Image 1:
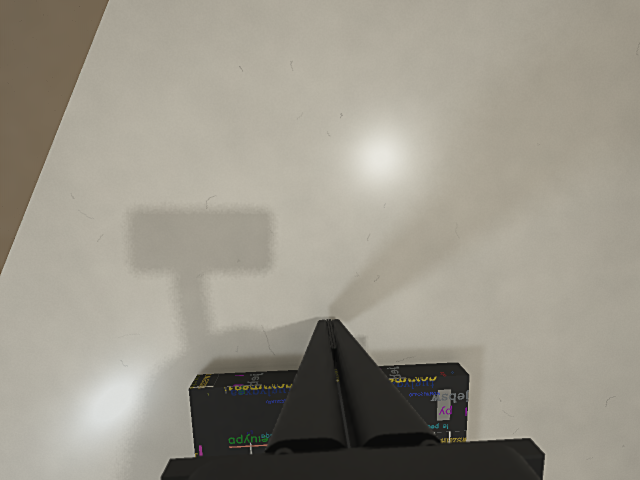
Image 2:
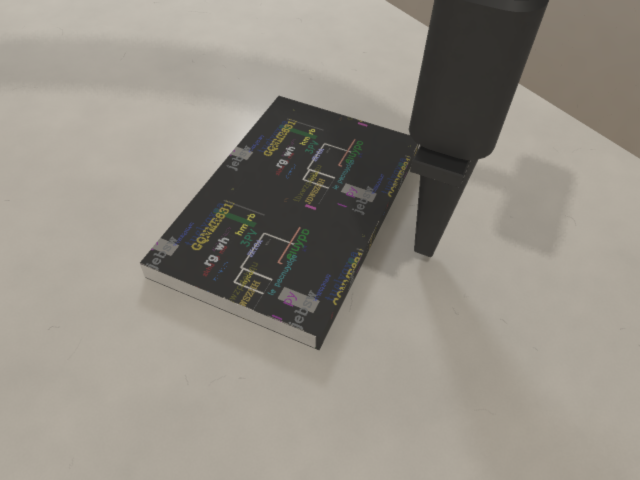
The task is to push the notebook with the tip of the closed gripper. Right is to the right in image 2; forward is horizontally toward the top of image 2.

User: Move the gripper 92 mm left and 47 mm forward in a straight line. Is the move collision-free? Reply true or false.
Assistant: false
